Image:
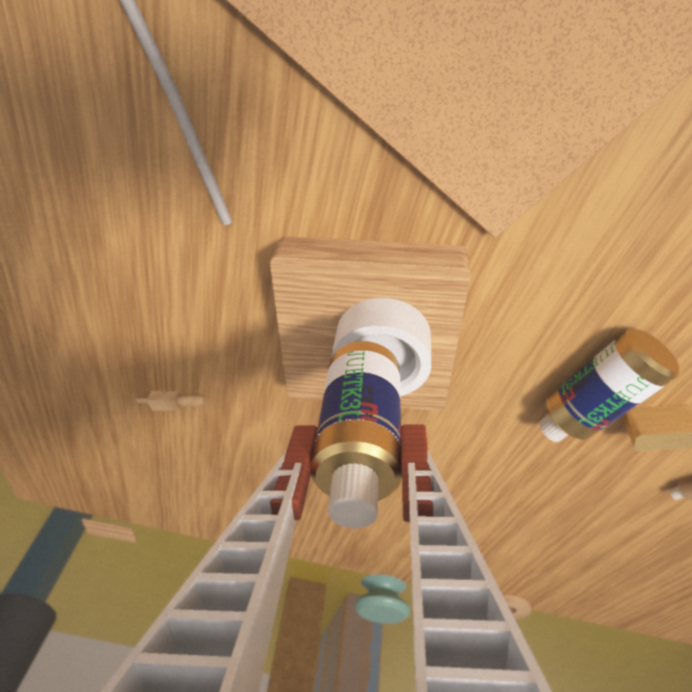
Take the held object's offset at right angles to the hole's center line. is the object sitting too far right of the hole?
no
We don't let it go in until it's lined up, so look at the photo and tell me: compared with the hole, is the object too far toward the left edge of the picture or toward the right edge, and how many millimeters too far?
Toward the left edge, 6.5 mm
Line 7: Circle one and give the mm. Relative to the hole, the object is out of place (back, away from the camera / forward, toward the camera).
Forward, toward the camera, 9.5 mm
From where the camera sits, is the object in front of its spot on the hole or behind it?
in front
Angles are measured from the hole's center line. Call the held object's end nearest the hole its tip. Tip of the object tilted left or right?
Left
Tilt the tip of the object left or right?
Right
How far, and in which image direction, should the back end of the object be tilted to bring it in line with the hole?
2° to the left
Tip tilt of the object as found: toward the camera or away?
As found, the tip is tilted 7° away from the camera.
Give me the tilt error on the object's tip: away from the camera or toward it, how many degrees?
Away from the camera, 7°
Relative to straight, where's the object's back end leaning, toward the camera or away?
It's leaning toward the camera.
